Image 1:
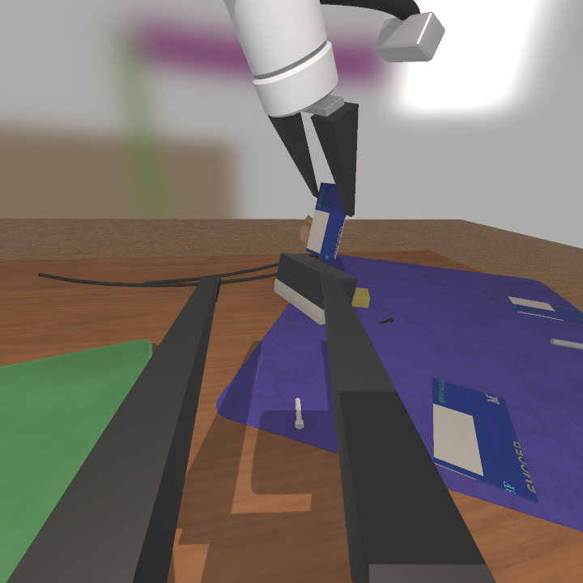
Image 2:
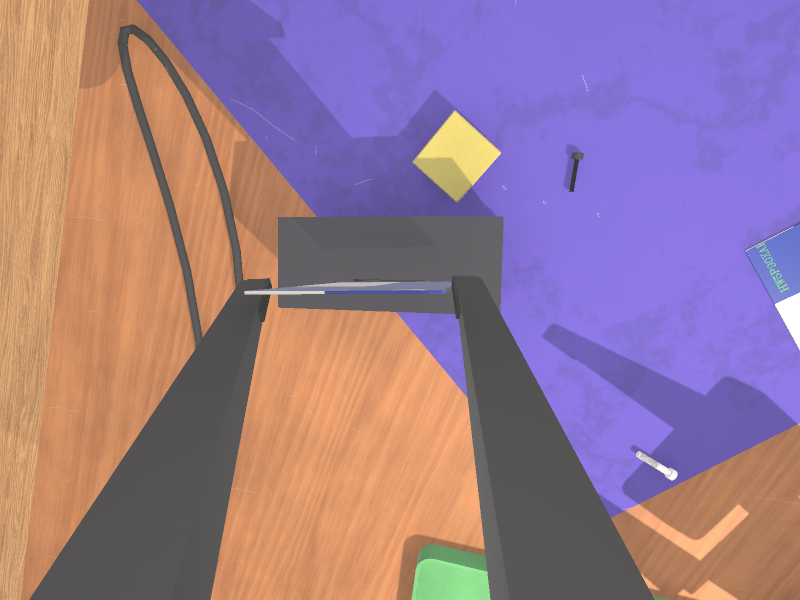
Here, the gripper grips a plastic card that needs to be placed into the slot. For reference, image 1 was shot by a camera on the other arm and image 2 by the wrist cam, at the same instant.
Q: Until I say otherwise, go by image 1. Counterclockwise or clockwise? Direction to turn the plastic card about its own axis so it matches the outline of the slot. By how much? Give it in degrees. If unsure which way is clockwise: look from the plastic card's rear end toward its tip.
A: Clockwise, 1.7°
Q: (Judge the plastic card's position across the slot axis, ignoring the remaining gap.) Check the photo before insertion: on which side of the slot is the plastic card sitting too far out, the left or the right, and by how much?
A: The left, 0.9 mm
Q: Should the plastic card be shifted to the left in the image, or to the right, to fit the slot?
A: It should be shifted to the right.
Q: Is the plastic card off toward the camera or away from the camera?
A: away from the camera
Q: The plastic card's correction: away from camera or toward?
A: Toward the camera.
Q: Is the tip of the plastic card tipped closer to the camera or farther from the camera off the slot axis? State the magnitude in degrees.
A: 0.0°
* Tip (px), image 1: (319, 256)
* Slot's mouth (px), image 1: (317, 267)
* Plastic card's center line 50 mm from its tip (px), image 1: (328, 215)
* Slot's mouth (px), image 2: (408, 281)
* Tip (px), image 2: (401, 282)
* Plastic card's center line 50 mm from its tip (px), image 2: (373, 287)
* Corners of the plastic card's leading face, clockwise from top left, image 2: (345, 282), (459, 281), (459, 283), (345, 284)
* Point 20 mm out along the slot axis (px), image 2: (400, 282)
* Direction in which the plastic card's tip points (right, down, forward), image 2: [0.19, -0.07, 0.98]
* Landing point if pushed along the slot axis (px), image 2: (406, 282)
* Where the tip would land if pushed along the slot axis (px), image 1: (316, 267)
